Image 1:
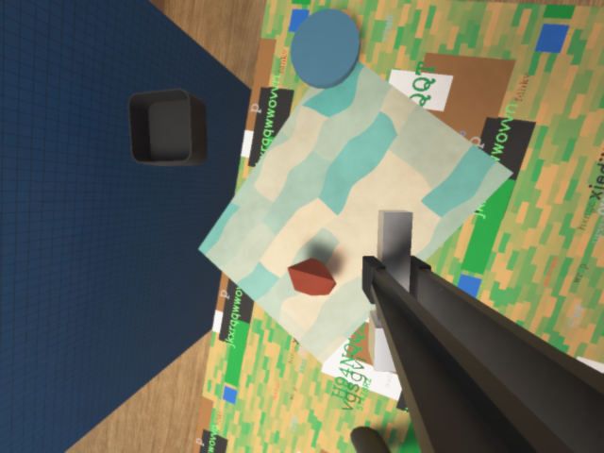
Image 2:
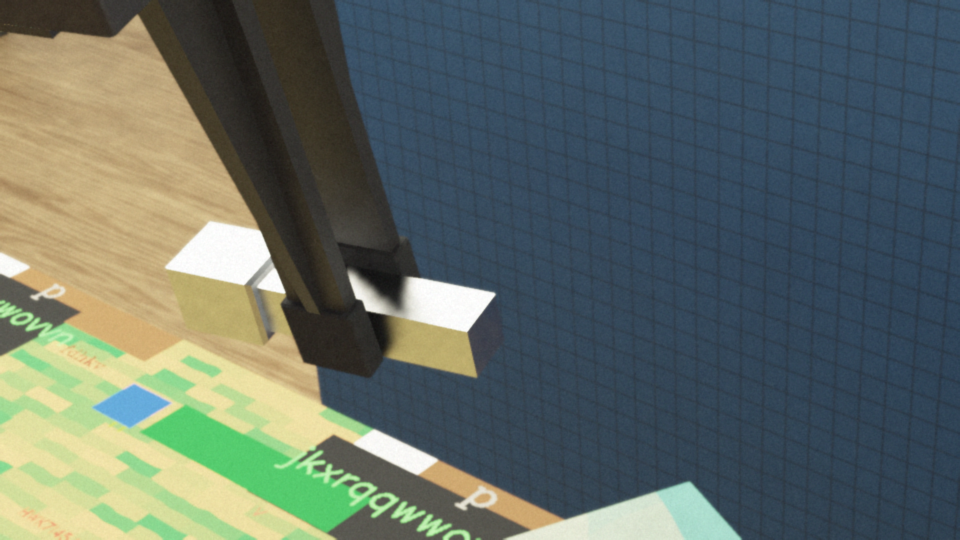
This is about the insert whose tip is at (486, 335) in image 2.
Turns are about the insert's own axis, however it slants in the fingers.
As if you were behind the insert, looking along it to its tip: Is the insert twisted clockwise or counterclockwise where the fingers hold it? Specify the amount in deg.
counterclockwise, 5°
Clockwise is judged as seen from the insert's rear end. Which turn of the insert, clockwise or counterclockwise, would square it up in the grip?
clockwise
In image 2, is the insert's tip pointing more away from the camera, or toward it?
toward
